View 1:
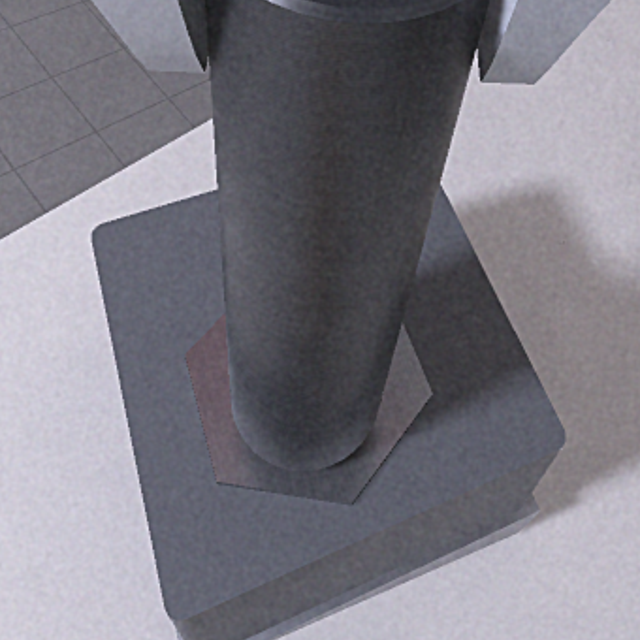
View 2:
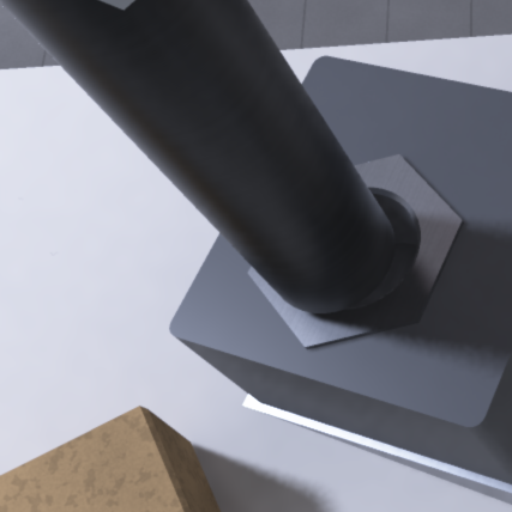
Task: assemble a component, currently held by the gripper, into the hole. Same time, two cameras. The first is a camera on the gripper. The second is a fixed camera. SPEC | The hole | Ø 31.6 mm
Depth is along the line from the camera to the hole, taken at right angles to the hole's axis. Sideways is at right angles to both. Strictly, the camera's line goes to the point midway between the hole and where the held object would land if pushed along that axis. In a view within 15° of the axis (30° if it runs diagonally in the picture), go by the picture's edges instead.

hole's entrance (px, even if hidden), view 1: (308, 374)
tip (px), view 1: (306, 390)
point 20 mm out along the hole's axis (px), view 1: (308, 336)
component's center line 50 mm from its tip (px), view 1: (318, 279)
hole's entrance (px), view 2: (353, 246)
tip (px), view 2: (331, 253)
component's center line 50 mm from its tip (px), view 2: (243, 141)
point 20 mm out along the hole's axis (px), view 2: (322, 206)
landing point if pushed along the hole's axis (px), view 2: (338, 261)
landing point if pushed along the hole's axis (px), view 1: (306, 398)
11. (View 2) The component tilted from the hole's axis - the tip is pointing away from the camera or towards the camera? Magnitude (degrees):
away, 2°
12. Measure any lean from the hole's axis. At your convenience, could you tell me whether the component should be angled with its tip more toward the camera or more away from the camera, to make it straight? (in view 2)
Toward
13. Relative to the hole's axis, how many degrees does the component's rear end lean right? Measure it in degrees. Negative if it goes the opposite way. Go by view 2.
+1
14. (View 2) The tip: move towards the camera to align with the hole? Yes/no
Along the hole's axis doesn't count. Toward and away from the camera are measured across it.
no
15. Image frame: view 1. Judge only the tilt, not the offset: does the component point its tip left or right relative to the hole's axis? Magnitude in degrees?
left, 2°
